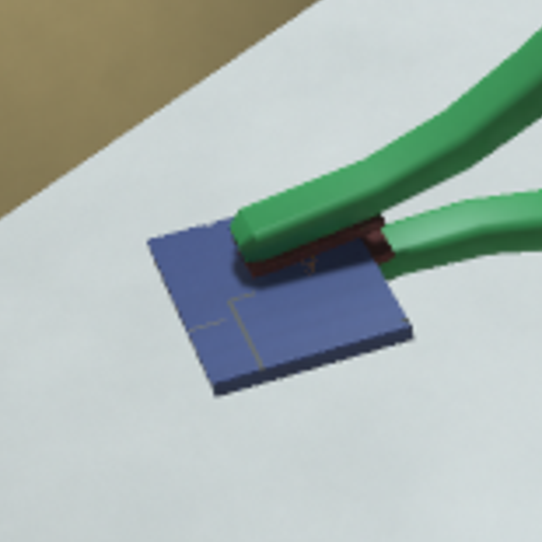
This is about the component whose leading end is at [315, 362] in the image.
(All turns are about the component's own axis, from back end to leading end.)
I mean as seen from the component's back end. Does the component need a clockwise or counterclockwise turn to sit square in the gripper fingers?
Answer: clockwise
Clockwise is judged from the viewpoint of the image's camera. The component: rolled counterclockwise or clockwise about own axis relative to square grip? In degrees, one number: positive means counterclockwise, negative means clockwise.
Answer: -6
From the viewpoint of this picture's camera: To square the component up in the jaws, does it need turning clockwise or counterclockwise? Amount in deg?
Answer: 6° counterclockwise
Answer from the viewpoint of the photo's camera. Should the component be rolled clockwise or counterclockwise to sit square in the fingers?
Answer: counterclockwise
